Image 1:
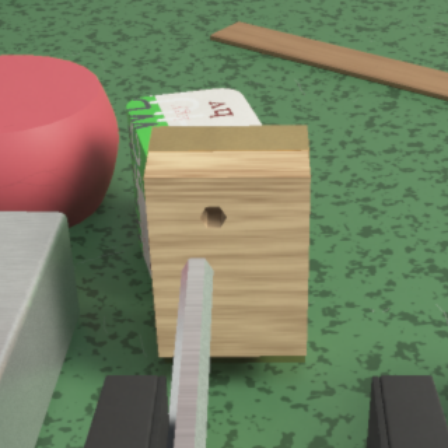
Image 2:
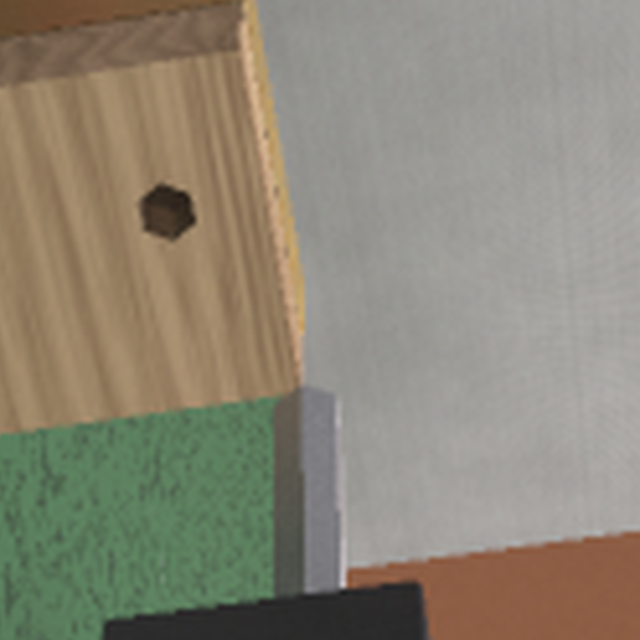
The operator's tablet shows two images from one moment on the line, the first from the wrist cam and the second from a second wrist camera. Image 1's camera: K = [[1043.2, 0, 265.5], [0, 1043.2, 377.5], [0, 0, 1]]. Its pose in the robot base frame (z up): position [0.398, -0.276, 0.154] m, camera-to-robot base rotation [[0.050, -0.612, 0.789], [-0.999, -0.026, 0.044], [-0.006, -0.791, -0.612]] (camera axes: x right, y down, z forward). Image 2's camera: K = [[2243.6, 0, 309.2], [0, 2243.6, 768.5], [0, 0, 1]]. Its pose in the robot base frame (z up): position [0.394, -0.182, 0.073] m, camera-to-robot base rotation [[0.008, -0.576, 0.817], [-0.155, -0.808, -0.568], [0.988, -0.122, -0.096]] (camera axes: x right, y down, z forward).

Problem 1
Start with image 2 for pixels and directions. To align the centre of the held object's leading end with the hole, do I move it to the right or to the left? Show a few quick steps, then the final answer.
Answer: Tip at (307, 412), hole at (166, 212)
Gap along the axis ≈ 41.5 mm
Pushed straight in, it lands at (307, 184)
Its miss has a component of 139.3 px to the right
Scale that way ≈ 11.05 px/mm
Offset = 139.3 / 11.05 = 12.6 mm
So: left

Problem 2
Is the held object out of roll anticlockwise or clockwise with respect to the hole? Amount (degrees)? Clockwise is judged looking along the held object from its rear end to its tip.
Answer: 0°

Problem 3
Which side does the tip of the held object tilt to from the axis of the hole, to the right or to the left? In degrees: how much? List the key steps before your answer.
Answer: Tip at (307, 412)
20 mm back along its center line: (309, 559)
If it were straight, that would be at (308, 556)
The difference has a component of 1.8 px to the right
At about 14.54 px/mm, that's 1.8 / 14.54 = 0.1 mm
Its rear end leans asin(0.1 / 20) = 0° that way
So: 0°

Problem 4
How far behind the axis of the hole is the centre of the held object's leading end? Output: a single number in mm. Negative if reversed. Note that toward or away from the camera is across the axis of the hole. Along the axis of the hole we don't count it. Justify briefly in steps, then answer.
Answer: Image 2: tip at (307, 412), hole at (166, 212)
Image 1: tip at (197, 269), hole at (213, 217)
Let g be the gap along the axis, d the offset away from image 2's camera, and s the offset to the right in image 2
s ≈ 12.6 mm
In image 2 it looks 13.1 mm out along the axis: 0.42 g + 0.91 d - 0.07 s = 13.1
In image 1 it looks -2.0 mm across the axis (right is positive): 0.99 d + 0.13 s = -2.0
Solving: g = 41.3 mm, d = -3.7 mm
So: -3.7
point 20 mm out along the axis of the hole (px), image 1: (209, 268)
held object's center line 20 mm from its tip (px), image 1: (193, 337)
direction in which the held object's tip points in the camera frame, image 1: [-0.02, -0.61, 0.79]
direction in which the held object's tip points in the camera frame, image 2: [-0.01, -0.63, 0.78]
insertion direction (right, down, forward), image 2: [0.00, -0.62, 0.78]
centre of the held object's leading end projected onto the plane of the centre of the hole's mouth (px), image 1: (207, 159)

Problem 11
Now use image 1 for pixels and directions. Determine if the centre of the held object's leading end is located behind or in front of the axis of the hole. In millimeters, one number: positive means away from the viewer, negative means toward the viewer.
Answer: -13.0
